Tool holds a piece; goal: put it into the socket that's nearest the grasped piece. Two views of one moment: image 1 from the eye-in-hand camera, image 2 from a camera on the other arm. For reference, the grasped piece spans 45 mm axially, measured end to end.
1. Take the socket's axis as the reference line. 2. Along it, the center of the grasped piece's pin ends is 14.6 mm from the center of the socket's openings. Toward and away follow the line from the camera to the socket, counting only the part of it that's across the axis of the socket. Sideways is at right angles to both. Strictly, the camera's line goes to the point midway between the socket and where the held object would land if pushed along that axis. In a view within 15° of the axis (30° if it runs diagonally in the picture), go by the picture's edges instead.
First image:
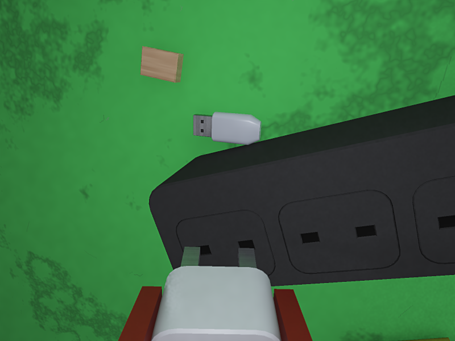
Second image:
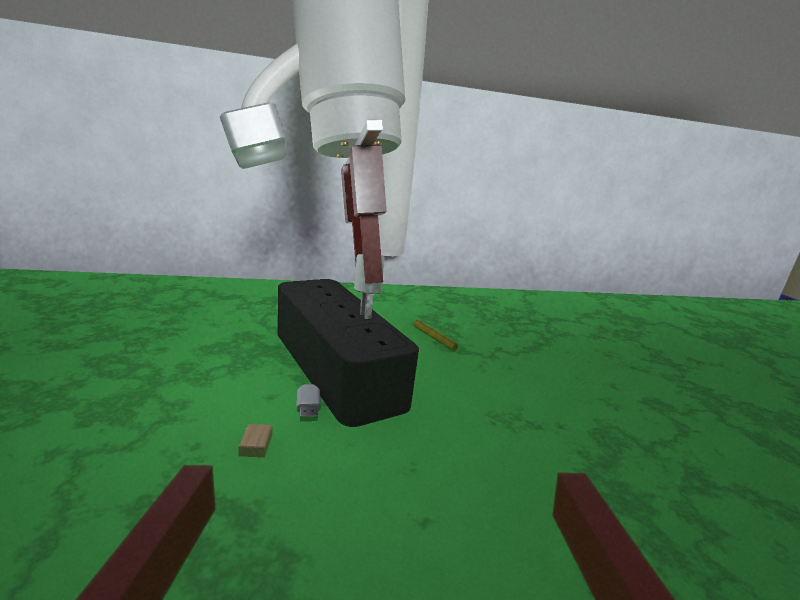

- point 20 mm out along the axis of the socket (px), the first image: (210, 275)
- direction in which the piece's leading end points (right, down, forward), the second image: [-0.09, 0.99, 0.07]
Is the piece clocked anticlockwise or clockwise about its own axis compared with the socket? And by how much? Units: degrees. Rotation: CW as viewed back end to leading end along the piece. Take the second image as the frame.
20 degrees clockwise
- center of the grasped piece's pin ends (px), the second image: (365, 317)
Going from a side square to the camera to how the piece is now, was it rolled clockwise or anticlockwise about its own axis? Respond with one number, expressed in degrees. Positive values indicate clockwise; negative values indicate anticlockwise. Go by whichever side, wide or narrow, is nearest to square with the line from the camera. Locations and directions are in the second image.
-9
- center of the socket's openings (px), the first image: (224, 248)
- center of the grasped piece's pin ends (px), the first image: (219, 250)
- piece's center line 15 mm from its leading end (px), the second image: (366, 296)
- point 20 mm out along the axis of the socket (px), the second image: (377, 311)
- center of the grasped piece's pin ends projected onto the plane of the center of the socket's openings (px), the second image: (363, 335)
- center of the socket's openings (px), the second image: (375, 336)
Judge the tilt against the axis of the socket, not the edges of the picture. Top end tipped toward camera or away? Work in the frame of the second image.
away
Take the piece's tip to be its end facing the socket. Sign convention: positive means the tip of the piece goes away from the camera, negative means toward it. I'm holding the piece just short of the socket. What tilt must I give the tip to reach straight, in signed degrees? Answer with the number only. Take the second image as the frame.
16
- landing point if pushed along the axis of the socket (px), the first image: (228, 232)
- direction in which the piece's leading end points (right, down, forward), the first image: [-0.01, -0.38, 0.92]
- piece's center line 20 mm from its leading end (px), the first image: (218, 286)
